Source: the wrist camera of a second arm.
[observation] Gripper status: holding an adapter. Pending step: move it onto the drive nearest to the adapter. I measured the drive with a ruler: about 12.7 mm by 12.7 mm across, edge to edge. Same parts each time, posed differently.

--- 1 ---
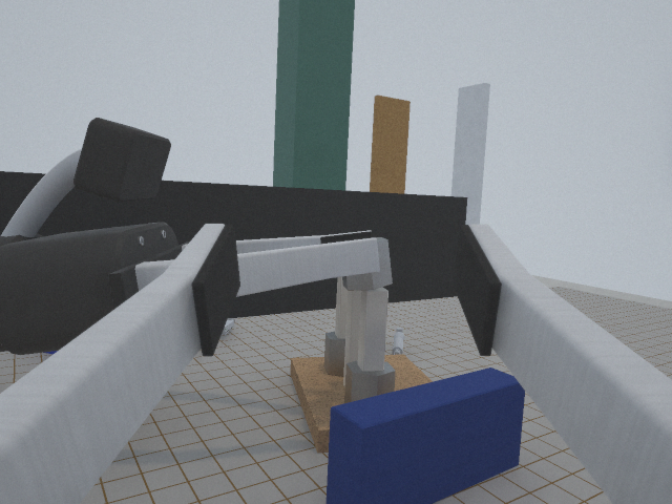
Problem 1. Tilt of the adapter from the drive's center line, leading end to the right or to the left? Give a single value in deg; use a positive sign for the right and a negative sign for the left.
9
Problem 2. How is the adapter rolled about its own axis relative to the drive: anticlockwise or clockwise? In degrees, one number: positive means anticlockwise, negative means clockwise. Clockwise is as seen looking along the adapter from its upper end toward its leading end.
-3
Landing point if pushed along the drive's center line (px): [367, 288]
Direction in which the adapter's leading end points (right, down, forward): [0.11, 0.98, 0.13]

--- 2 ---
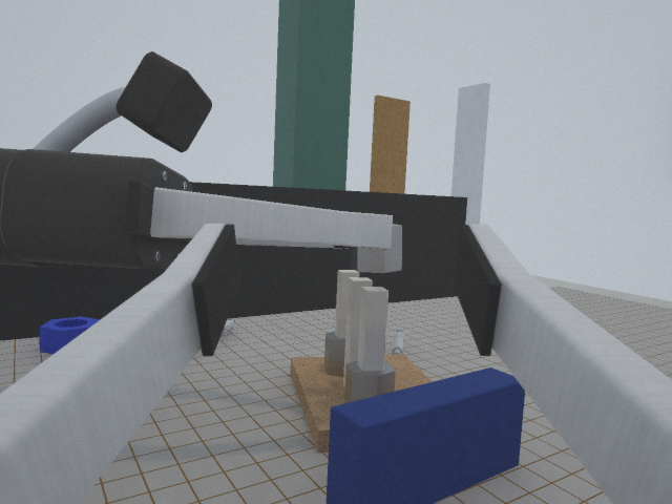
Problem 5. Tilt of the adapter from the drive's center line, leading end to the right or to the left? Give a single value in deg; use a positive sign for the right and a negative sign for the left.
3
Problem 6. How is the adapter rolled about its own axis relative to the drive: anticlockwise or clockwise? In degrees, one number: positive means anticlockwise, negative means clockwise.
0
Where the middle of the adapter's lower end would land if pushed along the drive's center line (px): [375, 289]
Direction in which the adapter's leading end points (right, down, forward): [0.00, 0.99, 0.11]

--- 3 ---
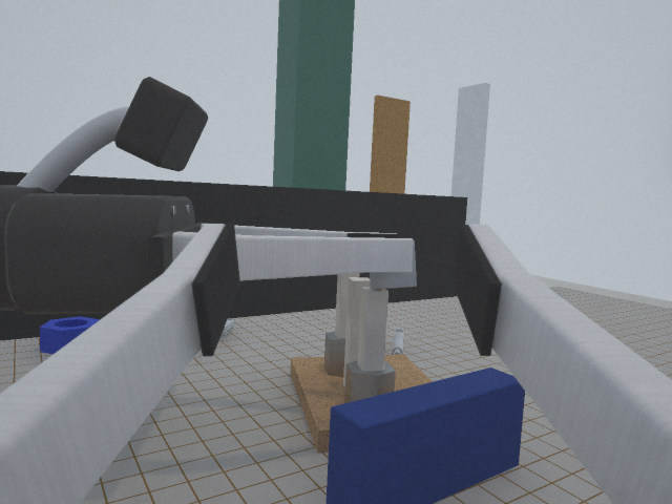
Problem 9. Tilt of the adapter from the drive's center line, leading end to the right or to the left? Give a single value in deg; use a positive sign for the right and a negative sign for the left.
6
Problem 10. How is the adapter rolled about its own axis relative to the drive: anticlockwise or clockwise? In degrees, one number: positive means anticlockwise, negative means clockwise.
-20
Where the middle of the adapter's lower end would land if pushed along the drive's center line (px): [393, 290]
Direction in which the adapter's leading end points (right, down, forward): [0.05, 1.00, -0.03]

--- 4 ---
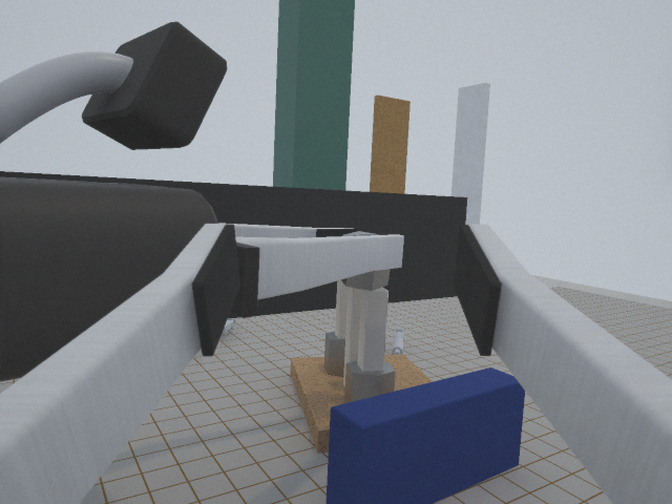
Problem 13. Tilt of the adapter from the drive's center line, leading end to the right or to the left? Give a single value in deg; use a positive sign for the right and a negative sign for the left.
-4
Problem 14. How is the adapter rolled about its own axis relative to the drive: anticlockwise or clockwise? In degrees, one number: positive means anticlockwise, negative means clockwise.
6
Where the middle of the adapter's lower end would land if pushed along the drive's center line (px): [362, 287]
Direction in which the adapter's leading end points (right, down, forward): [-0.12, 0.94, 0.32]

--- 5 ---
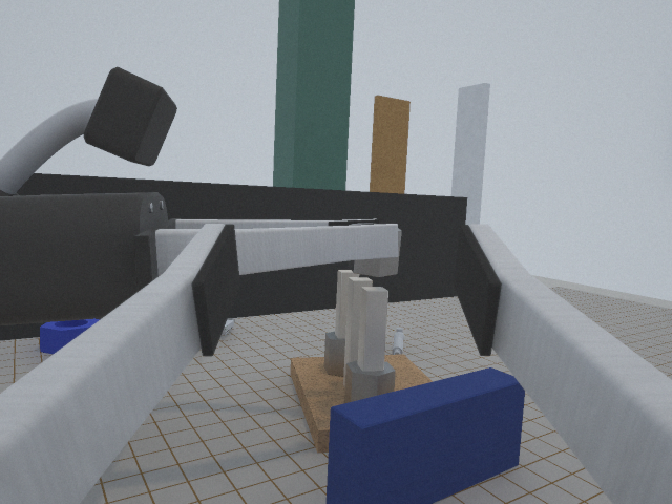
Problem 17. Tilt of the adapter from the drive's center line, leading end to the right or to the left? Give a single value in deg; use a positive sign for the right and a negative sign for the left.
-2
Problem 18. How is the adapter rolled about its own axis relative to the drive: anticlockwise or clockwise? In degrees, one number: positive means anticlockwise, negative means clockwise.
-1
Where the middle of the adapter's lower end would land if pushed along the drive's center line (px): [371, 288]
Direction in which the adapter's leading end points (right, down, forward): [-0.08, 0.97, 0.21]

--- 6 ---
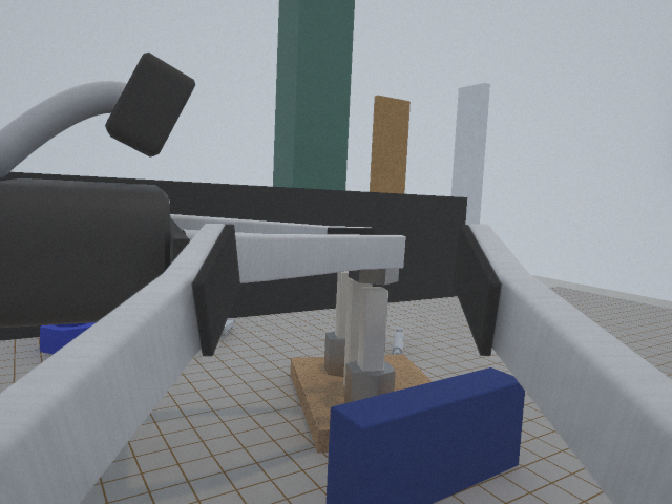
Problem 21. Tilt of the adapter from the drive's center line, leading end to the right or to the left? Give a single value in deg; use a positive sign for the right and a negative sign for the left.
-1
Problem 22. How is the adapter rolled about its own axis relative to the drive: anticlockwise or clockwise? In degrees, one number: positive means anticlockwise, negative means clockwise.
10
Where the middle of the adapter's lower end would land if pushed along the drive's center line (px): [372, 286]
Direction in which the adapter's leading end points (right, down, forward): [-0.06, 0.99, 0.13]

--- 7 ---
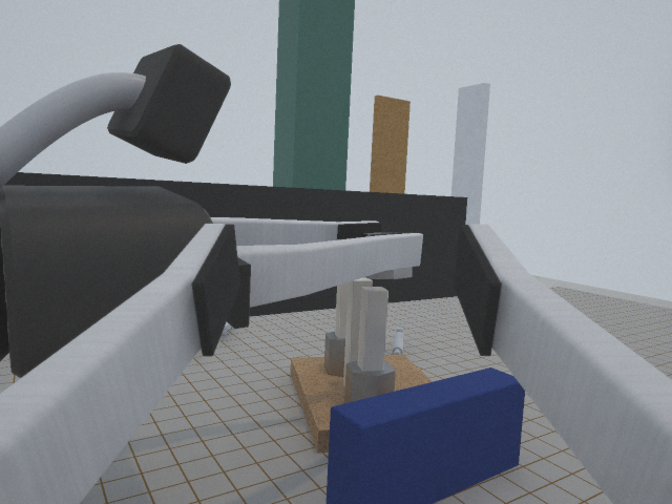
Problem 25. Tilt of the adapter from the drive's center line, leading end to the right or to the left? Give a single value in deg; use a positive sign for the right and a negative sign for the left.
4
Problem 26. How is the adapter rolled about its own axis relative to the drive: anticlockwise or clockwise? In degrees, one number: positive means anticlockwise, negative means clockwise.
-3
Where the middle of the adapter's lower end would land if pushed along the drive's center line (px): [386, 289]
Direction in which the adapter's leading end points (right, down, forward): [0.02, 1.00, 0.04]

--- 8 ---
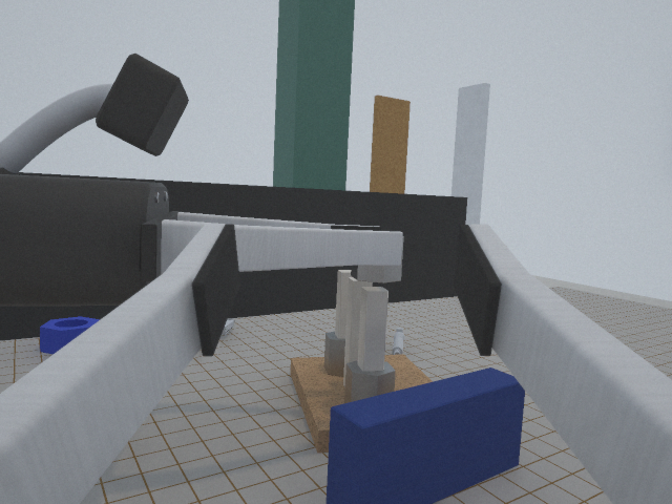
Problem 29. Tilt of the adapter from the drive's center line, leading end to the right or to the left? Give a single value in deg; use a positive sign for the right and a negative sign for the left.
0
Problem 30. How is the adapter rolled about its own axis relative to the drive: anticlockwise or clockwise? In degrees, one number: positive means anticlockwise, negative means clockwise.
0
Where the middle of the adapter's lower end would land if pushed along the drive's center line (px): [374, 288]
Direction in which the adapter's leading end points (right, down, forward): [-0.05, 0.99, 0.10]
